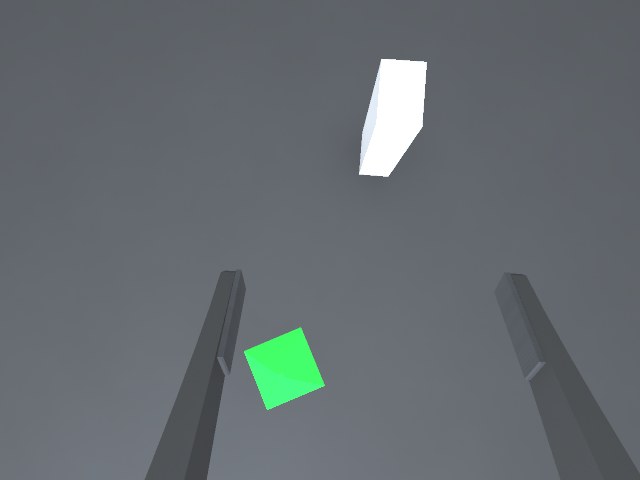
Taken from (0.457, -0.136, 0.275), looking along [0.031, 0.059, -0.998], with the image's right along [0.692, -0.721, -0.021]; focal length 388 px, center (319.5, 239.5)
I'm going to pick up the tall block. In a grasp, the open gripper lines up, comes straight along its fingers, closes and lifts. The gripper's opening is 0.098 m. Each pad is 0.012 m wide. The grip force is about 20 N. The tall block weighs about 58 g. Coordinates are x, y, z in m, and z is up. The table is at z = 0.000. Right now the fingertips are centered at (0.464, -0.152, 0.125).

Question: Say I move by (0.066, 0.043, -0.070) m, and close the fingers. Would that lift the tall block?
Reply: Yes.
